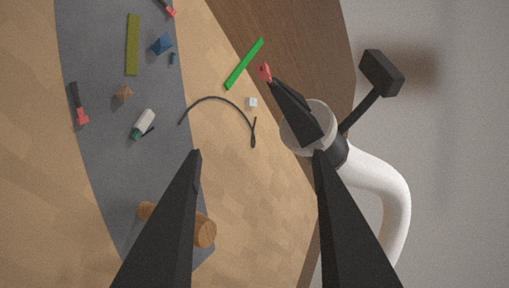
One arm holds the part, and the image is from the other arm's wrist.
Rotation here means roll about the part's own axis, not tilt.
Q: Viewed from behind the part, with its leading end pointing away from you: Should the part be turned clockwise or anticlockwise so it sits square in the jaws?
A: Clockwise
